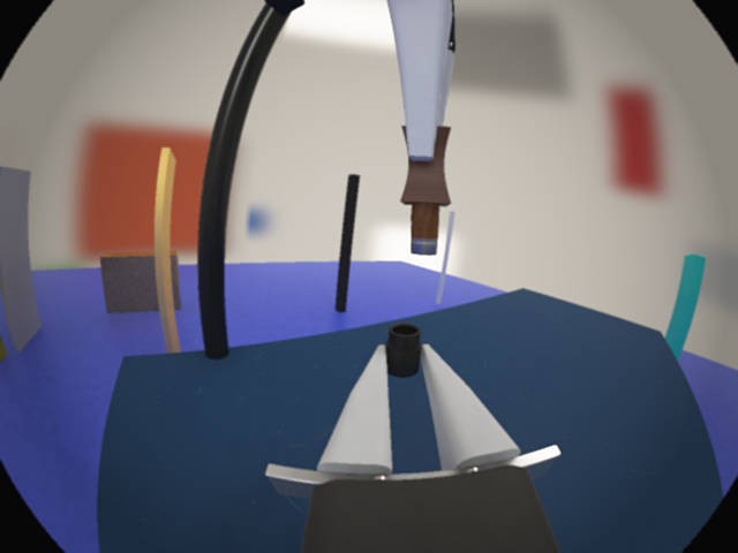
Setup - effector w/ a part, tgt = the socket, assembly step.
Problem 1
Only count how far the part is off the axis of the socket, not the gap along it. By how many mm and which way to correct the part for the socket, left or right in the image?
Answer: 9 mm left
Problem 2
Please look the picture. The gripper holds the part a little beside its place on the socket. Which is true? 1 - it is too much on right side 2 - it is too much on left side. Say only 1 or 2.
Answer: 1
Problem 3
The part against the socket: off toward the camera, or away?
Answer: toward the camera
